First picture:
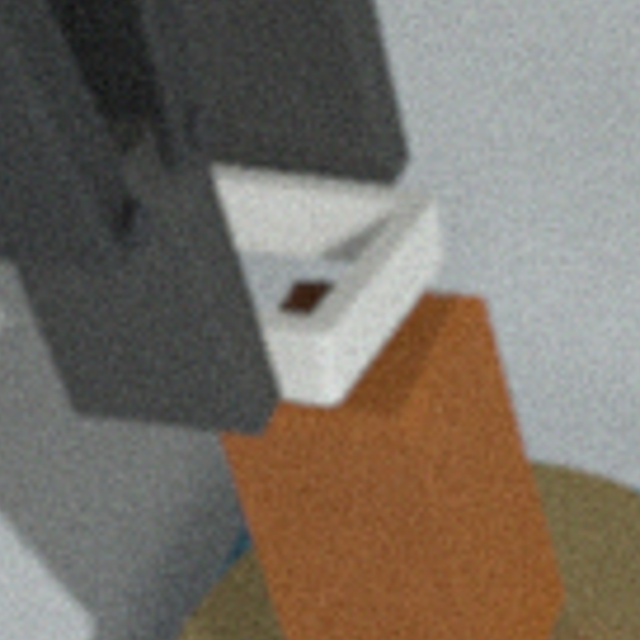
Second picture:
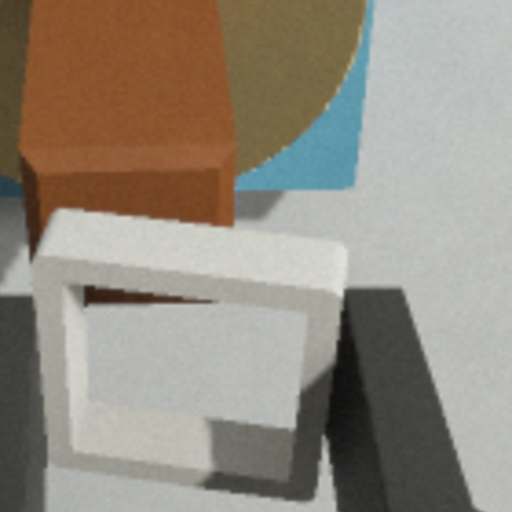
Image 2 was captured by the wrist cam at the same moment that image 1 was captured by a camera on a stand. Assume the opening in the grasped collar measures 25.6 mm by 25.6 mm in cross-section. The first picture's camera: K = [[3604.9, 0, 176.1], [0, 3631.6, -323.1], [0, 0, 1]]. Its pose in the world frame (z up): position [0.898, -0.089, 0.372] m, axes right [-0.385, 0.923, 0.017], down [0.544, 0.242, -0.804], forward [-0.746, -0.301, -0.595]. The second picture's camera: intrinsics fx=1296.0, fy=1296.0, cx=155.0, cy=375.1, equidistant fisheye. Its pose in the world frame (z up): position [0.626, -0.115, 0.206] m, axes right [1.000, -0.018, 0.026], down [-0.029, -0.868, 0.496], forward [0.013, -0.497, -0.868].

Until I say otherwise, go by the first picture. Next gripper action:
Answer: Swing the grasped collar's tail end 9.2 degrees left and 9.1 degrees closer to the camera, pivoting on its leading end. Shift the grasped collar 8.4 mm right and 3.0 mm farther from the camera. Then guide it straight on.
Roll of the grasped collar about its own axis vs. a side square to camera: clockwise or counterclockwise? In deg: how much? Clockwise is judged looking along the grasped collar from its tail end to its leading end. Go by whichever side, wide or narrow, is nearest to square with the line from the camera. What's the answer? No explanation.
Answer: Clockwise, 28.0 degrees
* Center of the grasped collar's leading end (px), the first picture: [260, 312]
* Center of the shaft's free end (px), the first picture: [347, 345]
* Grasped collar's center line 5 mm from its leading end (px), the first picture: [255, 272]
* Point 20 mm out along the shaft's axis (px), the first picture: [307, 209]
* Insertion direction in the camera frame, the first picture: [0.25, 0.84, 0.49]
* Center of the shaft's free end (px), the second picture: [130, 240]
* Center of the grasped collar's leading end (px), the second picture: [194, 336]
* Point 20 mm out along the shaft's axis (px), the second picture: [133, 363]
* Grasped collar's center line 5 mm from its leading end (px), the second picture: [187, 365]
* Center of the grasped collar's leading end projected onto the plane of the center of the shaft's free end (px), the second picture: [190, 273]
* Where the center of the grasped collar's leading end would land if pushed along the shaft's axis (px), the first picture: [282, 384]
